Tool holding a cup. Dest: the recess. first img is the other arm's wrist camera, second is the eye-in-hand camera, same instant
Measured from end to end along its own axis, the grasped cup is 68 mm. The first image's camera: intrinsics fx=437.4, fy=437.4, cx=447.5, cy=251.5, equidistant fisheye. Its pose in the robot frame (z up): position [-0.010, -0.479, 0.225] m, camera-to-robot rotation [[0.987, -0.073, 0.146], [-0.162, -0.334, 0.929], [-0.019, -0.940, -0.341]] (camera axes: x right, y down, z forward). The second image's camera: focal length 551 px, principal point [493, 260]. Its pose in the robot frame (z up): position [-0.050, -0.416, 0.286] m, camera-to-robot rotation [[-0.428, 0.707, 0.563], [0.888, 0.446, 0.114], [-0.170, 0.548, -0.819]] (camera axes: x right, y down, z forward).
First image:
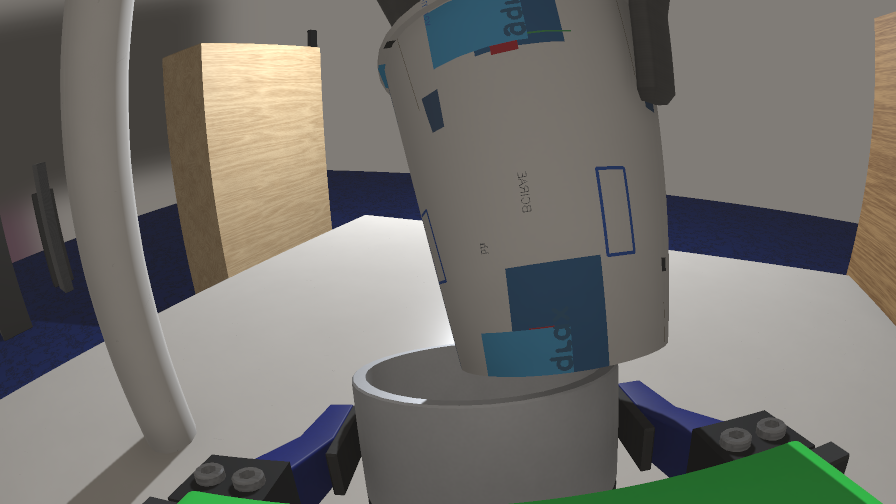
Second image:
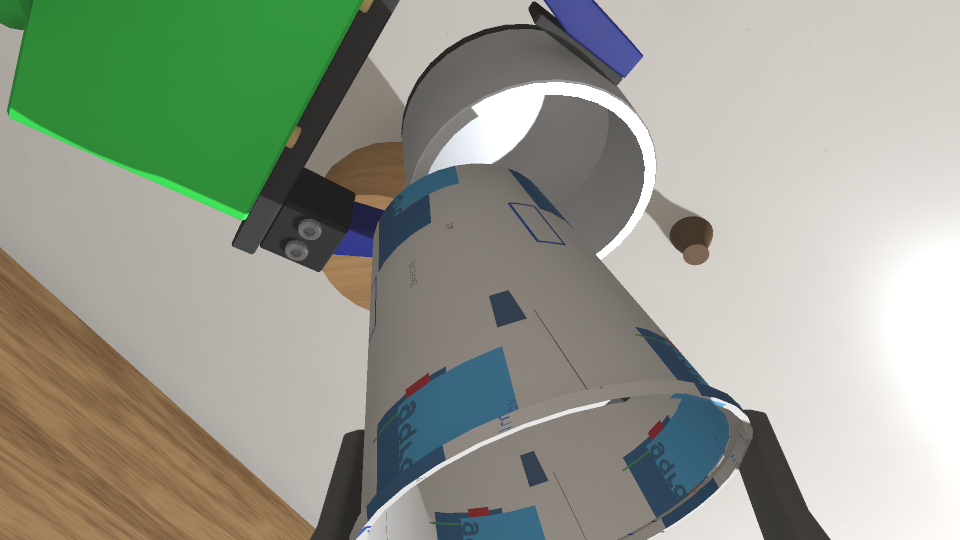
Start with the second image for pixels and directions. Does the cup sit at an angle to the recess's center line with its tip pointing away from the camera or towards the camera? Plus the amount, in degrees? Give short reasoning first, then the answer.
Tip at [464, 240]
50 mm back along its center line: [527, 419]
If it were straight, that would be at [502, 423]
The difference has a component of 3.6 px away from the camera
At about 2.9 px/mm, that's 3.6 / 2.9 = 1.2 mm
Its tail end leans asin(1.2 / 50) = 1° that way, so its tip points towards the camera
Answer: 1° towards

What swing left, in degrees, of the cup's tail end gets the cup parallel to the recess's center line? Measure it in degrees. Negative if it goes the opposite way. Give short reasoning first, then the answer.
Tip at [464, 240]
50 mm back along its center line: [527, 419]
If it were straight, that would be at [502, 423]
The difference has a component of 24.3 px right
At about 5.6 px/mm, that's 24.3 / 5.6 = 4.3 mm
Its tail end leans asin(4.3 / 50) = 5° that way, so its tip points left
Answer: 5

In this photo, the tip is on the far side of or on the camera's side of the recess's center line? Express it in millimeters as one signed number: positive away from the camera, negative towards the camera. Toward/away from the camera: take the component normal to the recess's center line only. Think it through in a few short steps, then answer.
The second image: tip at [464, 240], recess at [535, 200]
The first image: tip at [564, 352], recess at [484, 363]
Let g be the gap along the axis, d the offset away from the second image's camera, and s the offset to the right in the second image
s ≈ -19.2 mm
In the second image it looks 2.8 mm out along the axis: 0.64 g + 0.77 d + 0.09 s = 2.8
In the first image it looks 0.8 mm out along the axis: 0.97 g + 0.18 d + 0.14 s = 0.8
Solving: g = 3.0 mm, d = 3.4 mm
Answer: 3.4
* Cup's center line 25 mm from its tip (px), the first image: [549, 234]
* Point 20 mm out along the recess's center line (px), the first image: [477, 277]
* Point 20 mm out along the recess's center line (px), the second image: [556, 255]
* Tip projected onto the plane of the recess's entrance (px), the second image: [462, 232]
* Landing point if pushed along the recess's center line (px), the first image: [565, 366]
